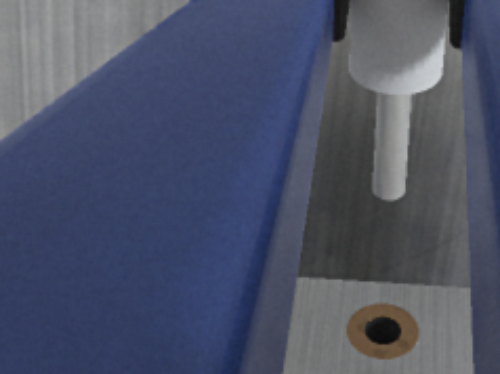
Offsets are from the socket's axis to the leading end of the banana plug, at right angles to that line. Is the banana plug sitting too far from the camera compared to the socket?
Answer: Yes
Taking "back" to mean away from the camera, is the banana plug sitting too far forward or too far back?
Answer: too far back
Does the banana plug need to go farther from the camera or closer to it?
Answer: Closer to the camera, by 5.3 mm.
